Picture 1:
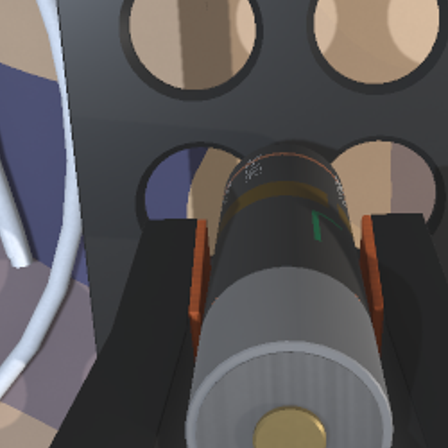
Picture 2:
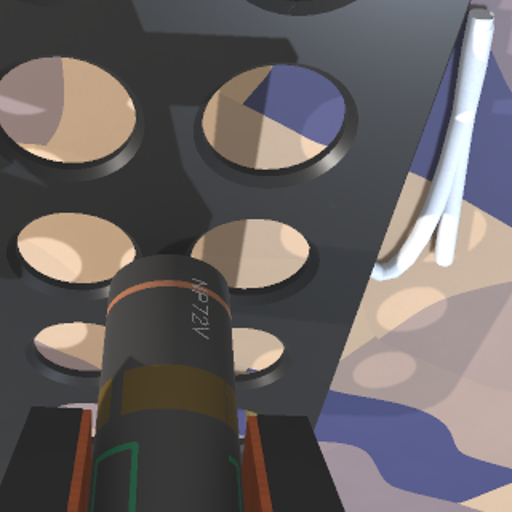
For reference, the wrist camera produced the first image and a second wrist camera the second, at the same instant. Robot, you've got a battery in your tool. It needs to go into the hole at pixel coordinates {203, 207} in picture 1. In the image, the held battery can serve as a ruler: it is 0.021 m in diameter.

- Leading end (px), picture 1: (283, 200)
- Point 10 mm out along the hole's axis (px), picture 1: (198, 227)
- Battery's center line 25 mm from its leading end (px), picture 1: (285, 257)
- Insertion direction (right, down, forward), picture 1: [-0.01, -0.32, 0.95]
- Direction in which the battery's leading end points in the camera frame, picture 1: [-0.01, -0.33, 0.94]
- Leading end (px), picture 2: (169, 291)
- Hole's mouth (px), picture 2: (250, 265)
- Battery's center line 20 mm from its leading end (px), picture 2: (167, 399)
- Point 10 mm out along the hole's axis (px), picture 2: (255, 313)
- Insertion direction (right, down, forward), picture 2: [0.02, -0.64, 0.77]
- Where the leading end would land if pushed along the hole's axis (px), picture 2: (169, 270)
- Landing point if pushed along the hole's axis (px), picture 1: (283, 192)
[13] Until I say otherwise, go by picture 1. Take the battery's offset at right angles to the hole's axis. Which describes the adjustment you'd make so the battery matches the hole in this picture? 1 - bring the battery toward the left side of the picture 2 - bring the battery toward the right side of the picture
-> 1
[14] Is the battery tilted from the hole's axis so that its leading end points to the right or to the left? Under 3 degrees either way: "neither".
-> neither
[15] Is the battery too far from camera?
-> No
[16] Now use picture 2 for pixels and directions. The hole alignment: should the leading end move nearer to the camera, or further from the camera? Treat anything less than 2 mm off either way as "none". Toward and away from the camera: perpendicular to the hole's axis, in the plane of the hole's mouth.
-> none
